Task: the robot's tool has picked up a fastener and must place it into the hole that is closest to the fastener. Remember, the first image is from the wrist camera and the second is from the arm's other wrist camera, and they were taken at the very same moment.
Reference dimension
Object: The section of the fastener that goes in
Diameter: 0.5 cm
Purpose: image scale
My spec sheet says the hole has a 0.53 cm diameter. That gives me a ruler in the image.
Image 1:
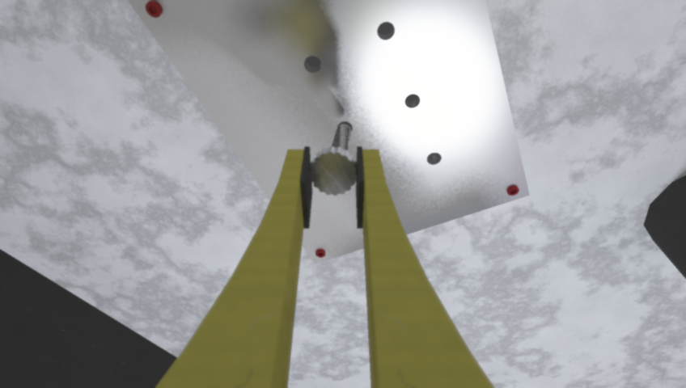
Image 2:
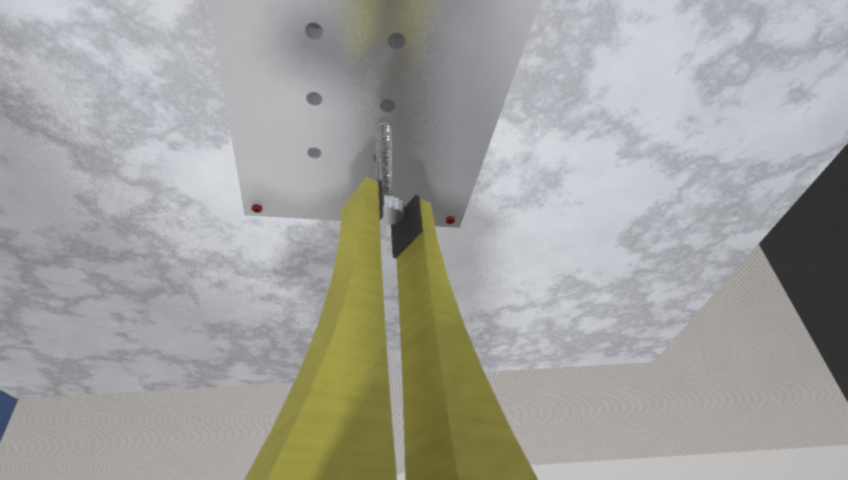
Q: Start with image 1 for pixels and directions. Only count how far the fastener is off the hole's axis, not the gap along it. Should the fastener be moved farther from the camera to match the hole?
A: Yes
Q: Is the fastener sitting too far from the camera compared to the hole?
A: No
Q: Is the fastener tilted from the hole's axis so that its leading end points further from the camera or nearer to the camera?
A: Further
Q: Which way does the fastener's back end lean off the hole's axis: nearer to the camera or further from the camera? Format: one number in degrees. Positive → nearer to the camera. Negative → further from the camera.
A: 9.9
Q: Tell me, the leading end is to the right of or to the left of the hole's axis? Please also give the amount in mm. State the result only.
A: Left, 0.3 mm
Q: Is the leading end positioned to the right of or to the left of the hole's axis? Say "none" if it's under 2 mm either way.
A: none
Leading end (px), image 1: (343, 131)
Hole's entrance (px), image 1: (344, 128)
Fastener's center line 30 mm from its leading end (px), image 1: (334, 169)
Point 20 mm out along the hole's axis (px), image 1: (345, 160)
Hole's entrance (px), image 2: (387, 106)
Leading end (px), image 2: (384, 127)
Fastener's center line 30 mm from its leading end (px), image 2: (384, 207)
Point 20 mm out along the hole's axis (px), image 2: (388, 147)
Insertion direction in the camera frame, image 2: [-0.06, -0.80, 0.60]
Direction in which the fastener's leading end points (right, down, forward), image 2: [-0.03, -0.90, 0.44]
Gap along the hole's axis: 7.6 mm
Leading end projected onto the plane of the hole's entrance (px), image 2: (383, 112)
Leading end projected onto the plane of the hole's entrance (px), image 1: (343, 120)
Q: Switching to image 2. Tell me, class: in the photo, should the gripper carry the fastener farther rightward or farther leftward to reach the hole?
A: It should carry it farther rightward.
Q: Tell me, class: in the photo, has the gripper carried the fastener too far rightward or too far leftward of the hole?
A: It has carried it too far leftward.
